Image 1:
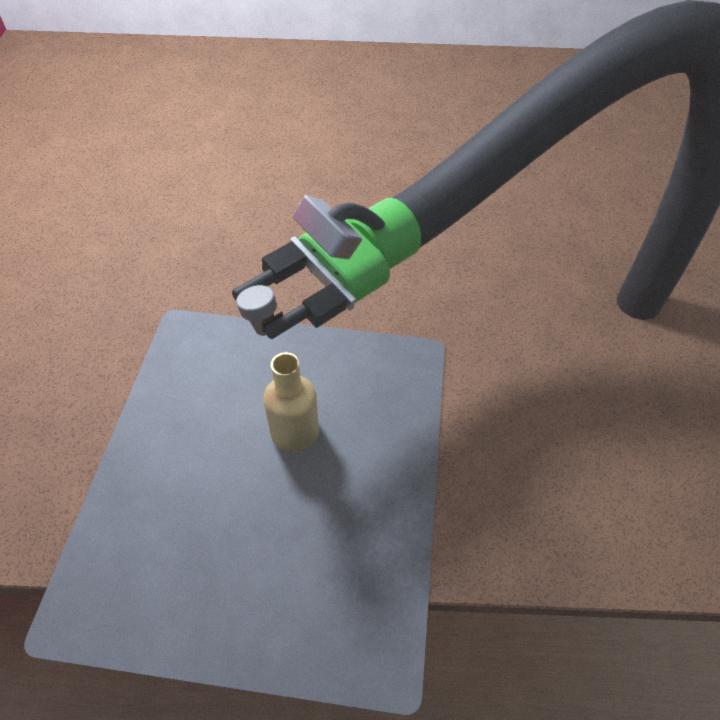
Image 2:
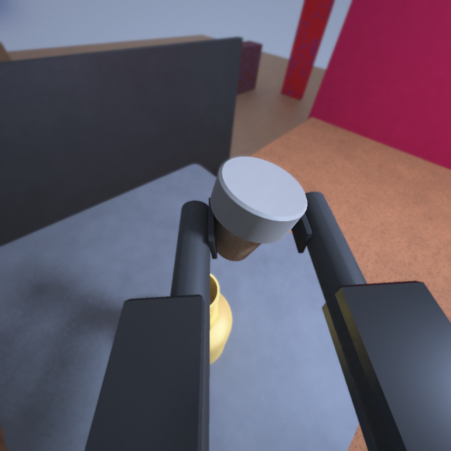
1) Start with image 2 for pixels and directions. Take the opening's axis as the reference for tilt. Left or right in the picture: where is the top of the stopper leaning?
Right
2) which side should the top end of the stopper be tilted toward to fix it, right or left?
left
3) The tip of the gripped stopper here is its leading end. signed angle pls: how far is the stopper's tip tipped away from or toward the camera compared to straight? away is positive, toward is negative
-2°
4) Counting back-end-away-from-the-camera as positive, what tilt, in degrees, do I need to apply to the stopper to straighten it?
-2 degrees
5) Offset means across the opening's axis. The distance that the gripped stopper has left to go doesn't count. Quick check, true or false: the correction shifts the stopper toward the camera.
True
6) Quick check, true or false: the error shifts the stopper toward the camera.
False
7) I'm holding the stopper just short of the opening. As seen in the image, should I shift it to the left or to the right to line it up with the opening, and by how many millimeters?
To the left, 17.0 mm
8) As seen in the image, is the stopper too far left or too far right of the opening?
Too far right
